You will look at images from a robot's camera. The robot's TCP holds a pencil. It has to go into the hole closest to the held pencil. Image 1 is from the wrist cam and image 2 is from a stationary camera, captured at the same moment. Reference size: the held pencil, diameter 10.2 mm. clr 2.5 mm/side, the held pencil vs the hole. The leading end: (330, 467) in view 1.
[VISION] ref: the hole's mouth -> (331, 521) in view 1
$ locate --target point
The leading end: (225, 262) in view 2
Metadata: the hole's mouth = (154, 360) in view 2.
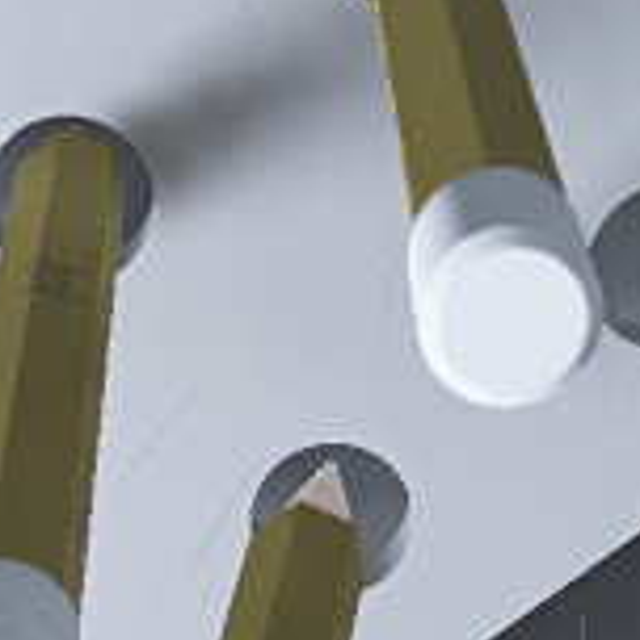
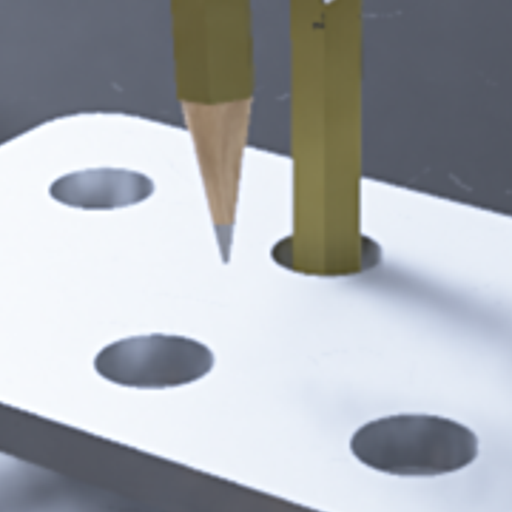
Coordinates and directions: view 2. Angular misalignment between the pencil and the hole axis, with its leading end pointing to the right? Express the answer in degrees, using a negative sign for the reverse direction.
2
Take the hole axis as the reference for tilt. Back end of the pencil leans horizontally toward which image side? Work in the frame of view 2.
Left
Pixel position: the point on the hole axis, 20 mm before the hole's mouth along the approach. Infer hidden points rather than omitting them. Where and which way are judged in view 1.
(337, 603)
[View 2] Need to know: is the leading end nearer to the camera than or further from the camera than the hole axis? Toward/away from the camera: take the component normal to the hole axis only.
further
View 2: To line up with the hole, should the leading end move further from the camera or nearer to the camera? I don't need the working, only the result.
nearer
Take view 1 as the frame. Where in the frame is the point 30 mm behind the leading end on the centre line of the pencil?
(297, 597)
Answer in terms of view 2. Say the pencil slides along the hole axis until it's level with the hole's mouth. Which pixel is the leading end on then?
(227, 348)
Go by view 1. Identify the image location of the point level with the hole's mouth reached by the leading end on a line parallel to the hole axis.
(327, 422)
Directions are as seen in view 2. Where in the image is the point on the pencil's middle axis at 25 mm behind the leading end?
(214, 64)
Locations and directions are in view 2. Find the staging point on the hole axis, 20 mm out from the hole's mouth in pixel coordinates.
(149, 212)
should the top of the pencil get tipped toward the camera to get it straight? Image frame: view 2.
yes
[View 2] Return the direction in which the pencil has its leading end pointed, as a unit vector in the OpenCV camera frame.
[0.05, 0.94, 0.34]
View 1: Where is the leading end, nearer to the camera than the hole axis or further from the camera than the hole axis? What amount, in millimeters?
nearer, 9.5 mm
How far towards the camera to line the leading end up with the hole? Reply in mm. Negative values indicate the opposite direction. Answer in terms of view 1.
-9.5
